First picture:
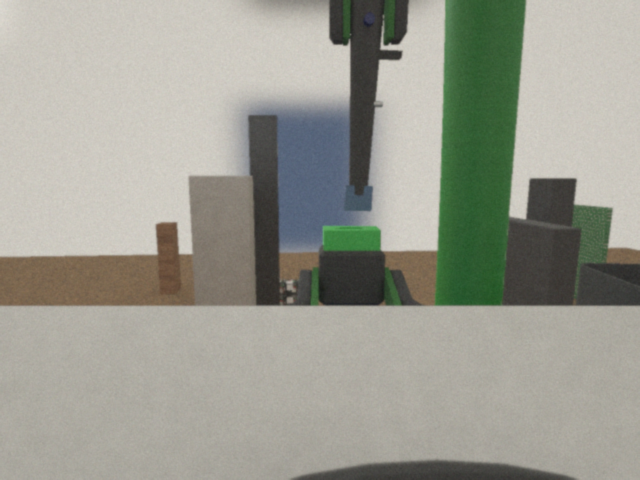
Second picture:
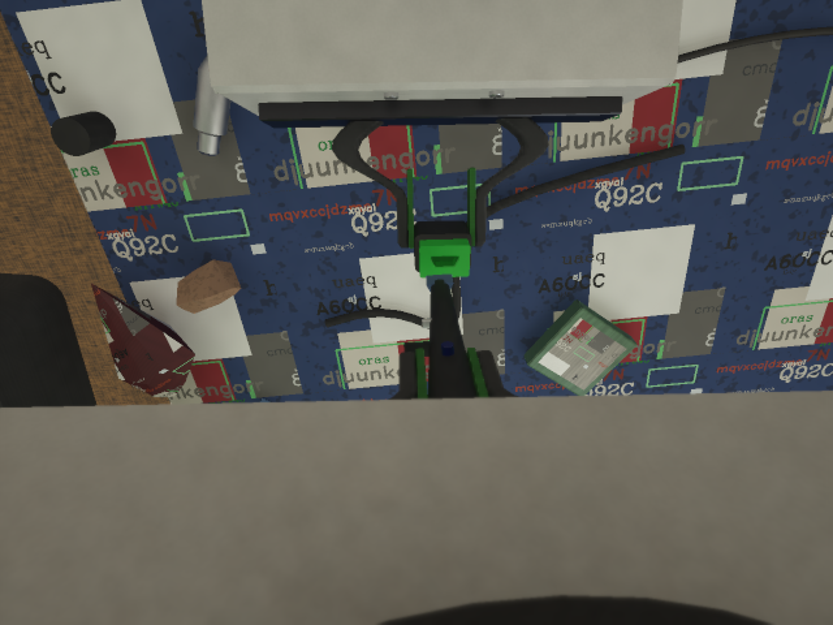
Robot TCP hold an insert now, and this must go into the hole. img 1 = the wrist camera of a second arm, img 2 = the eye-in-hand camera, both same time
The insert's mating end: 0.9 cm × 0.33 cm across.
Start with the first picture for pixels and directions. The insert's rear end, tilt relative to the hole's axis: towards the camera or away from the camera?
towards
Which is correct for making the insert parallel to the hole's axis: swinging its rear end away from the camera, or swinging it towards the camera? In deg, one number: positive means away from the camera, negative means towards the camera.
3
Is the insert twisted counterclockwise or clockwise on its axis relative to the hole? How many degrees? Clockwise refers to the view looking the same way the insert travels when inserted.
counterclockwise, 4°
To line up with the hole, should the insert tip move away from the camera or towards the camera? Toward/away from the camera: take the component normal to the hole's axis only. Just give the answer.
towards
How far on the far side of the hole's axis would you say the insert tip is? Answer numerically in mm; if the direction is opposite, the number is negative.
4.2
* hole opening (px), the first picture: [351, 228]
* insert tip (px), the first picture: [357, 210]
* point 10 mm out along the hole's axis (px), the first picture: [351, 196]
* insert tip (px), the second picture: [439, 278]
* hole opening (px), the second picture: [444, 261]
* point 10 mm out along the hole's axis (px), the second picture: [447, 273]
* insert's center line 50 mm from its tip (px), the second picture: [447, 351]
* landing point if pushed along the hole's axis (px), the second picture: [438, 272]
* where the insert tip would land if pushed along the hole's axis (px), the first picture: [357, 226]
